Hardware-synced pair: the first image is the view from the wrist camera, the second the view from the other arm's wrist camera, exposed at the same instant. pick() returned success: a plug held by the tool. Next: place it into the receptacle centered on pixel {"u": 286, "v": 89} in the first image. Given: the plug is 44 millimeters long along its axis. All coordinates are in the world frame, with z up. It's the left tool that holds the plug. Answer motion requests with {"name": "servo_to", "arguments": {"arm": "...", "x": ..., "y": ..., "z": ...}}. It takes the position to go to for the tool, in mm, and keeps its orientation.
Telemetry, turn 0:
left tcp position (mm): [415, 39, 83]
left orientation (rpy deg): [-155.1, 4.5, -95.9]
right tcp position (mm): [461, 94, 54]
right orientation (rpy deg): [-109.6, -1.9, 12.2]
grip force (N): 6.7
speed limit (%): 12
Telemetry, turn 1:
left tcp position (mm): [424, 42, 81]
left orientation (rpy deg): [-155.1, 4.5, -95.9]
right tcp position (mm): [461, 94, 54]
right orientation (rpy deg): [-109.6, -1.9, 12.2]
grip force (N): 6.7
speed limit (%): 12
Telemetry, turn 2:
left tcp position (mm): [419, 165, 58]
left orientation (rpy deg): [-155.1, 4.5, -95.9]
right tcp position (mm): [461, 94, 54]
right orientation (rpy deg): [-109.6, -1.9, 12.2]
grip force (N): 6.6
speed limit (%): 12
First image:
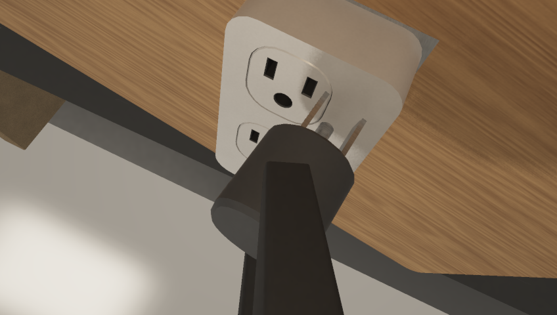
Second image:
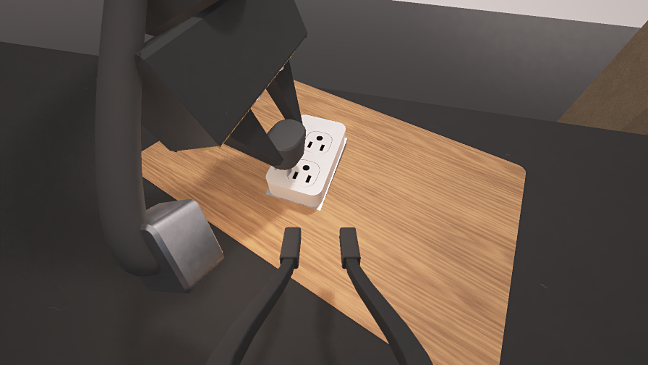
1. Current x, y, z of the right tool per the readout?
[461, 94, 54]
